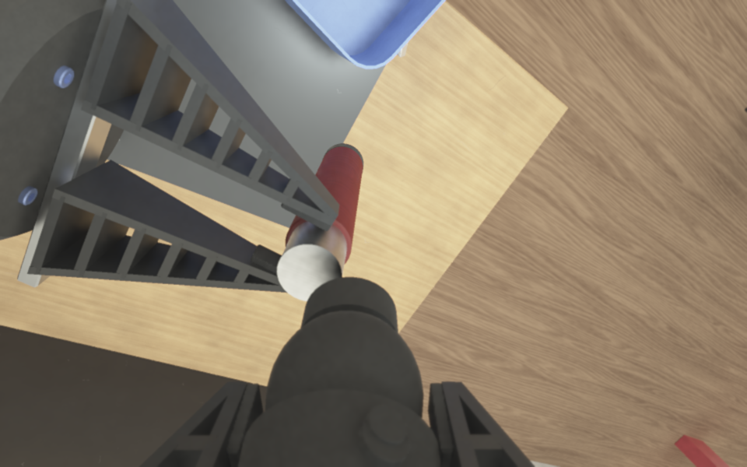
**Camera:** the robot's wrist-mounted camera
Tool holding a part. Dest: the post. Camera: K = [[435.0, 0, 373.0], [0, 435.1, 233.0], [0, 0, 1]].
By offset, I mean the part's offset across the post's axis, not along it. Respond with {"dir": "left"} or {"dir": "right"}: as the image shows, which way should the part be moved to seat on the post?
{"dir": "left"}

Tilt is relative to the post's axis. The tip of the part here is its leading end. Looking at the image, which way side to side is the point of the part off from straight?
Left

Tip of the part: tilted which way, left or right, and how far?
2° to the left

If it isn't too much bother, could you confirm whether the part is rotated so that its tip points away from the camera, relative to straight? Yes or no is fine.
No

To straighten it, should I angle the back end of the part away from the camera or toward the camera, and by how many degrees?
Toward the camera, 3 degrees

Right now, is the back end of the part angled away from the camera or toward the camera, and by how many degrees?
Away from the camera, 3 degrees

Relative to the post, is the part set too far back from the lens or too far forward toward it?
Too far back from the lens, 3.3 mm.

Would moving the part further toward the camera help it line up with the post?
Yes
